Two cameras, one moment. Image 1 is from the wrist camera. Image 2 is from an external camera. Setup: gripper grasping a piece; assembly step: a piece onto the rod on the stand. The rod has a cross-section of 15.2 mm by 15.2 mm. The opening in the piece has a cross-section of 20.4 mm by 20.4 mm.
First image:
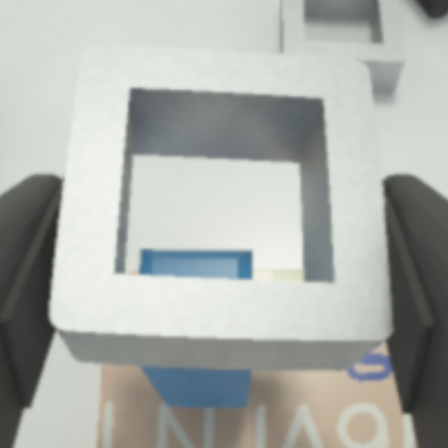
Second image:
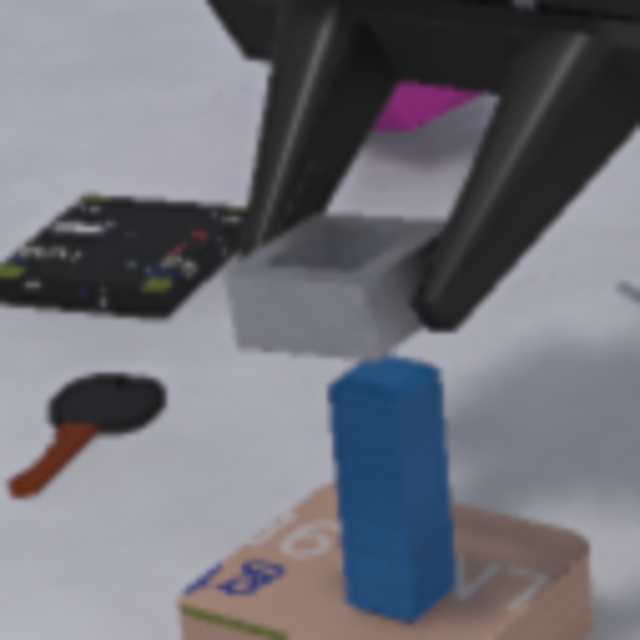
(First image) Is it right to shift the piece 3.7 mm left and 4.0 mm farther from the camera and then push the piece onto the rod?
No. That move goes the wrong way. Tilt the piece's top 6 degrees left, pivoting on its leading end. Shift the piece 3.7 mm left and 4.0 mm closer to the camera. Then guide it straight on.

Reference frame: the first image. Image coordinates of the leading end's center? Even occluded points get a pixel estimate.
(215, 236)

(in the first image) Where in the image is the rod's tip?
(193, 299)

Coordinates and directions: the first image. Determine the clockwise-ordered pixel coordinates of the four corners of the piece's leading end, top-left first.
(93, 115), (338, 128), (353, 371), (68, 362)

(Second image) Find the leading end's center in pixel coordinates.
(352, 322)

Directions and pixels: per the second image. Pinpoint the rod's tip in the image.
(383, 368)

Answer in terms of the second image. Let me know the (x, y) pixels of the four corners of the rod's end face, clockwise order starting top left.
(341, 374), (374, 351), (425, 361), (392, 385)

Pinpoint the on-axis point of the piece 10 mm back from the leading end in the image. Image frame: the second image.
(342, 271)

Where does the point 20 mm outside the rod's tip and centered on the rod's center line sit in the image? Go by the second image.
(375, 268)

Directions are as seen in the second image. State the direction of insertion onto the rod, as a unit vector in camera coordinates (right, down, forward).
[0.09, 0.94, 0.32]

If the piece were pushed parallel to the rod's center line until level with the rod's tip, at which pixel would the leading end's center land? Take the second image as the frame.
(356, 375)

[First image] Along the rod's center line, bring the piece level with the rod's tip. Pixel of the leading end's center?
(218, 266)

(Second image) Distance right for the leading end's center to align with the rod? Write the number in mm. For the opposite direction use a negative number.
5.0

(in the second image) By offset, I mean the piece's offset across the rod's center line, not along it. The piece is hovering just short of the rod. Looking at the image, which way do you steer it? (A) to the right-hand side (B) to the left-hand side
A
